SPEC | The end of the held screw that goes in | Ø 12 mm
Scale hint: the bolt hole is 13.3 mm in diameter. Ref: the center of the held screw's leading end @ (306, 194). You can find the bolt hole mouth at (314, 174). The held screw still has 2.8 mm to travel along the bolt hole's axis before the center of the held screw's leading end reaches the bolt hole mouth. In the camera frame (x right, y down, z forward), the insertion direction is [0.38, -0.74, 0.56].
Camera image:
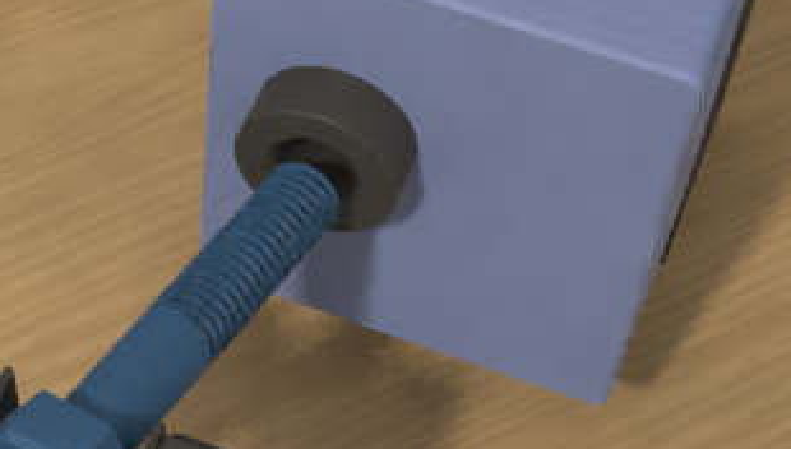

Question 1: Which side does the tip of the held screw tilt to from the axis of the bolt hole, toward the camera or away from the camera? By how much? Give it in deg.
Away, 7°

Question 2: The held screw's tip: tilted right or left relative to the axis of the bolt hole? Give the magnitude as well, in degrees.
Right, 11°

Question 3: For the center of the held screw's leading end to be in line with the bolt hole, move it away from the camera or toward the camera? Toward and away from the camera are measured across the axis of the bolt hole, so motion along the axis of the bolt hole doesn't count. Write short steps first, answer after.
Tip at (306, 194), bolt hole at (314, 174)
Gap along the axis ≈ 2.8 mm
Pushed straight in, it lands at (312, 181)
Its miss has a component of 6.4 px away from the camera
Scale that way ≈ 4.13 px/mm
Offset = 6.4 / 4.13 = 1.5 mm
So: Toward
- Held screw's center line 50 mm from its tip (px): (124, 397)
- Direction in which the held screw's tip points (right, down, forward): [0.52, -0.57, 0.64]
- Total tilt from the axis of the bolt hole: 13°
